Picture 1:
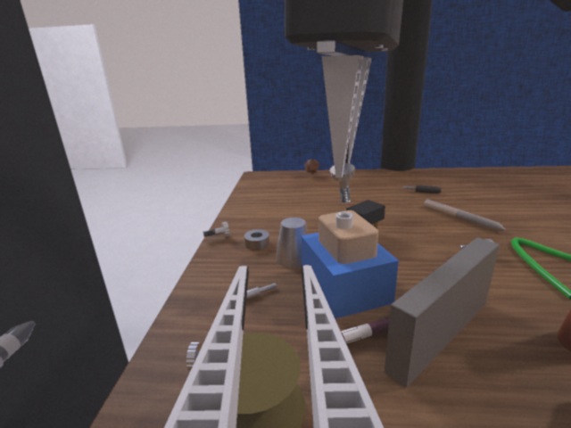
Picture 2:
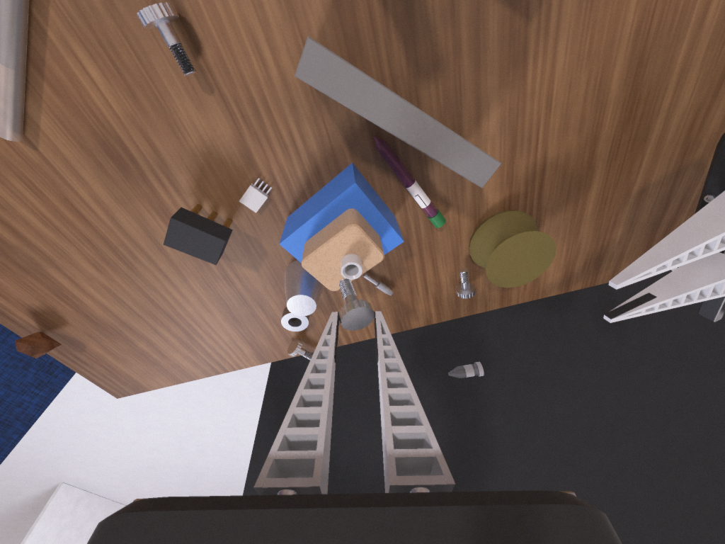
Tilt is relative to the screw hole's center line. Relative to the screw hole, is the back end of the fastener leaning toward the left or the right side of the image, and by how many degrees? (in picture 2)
Toward the right side, 12 degrees
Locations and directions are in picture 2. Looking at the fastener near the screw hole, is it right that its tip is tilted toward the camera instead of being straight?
Yes
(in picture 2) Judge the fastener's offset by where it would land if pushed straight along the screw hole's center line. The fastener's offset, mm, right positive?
-4.7 mm
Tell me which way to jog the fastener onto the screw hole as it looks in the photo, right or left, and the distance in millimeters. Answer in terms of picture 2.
Right, 4.7 millimeters
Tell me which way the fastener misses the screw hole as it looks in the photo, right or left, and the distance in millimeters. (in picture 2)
Left, 4.7 millimeters
